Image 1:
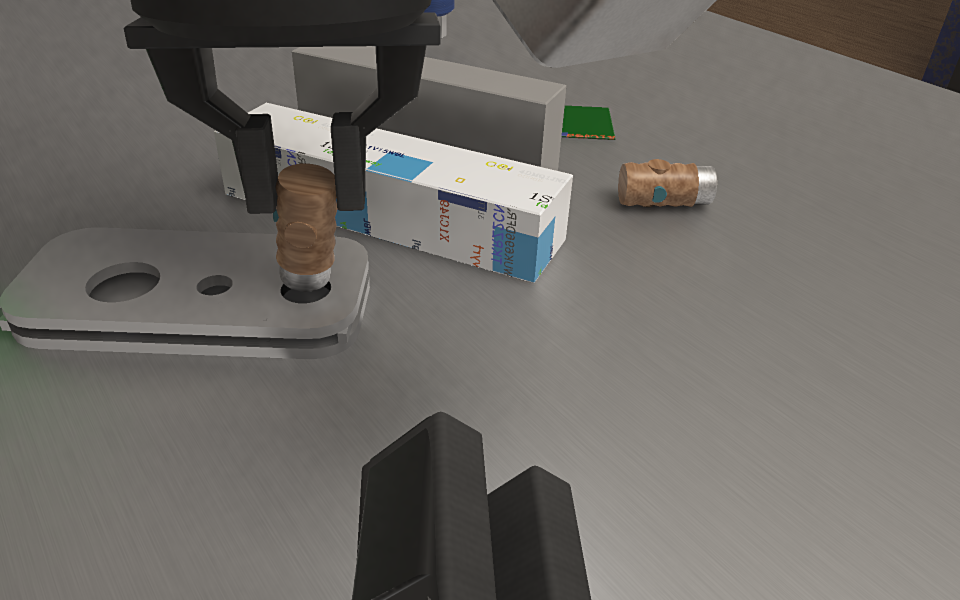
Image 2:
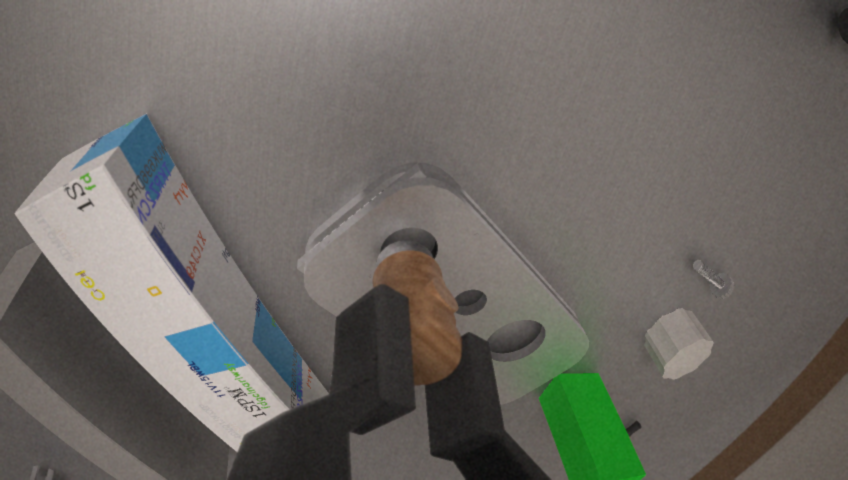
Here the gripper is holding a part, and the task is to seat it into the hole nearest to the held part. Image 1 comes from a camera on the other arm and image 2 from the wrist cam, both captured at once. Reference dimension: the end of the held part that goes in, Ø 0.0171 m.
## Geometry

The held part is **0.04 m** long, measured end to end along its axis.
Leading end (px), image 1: (305,276)
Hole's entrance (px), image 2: (409,251)
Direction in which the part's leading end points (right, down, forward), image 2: [-0.12, -0.45, 0.89]

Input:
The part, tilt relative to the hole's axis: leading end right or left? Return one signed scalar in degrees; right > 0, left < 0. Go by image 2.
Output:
0
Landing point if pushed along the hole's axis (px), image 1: (305,283)
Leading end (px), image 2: (404,264)
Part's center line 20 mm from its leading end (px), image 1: (306,230)
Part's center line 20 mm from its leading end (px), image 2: (412,304)
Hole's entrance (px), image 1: (305,288)
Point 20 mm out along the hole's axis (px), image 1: (299,239)
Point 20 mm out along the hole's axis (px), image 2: (419,298)
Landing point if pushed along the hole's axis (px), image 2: (403,257)

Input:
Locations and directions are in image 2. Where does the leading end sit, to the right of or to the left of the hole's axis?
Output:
Left

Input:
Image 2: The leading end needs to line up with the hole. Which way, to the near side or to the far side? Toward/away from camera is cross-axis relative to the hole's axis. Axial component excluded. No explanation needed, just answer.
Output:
Near side

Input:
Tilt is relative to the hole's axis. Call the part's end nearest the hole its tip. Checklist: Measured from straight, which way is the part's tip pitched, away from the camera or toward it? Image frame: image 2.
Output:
The tip is pitched 9° away from the camera.

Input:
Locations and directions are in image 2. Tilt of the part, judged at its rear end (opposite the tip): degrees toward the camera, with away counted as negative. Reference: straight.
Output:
9°

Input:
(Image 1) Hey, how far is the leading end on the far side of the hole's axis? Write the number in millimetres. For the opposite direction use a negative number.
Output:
+3

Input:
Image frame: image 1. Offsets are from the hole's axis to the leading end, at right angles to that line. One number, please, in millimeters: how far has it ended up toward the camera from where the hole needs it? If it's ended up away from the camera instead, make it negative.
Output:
-3 mm
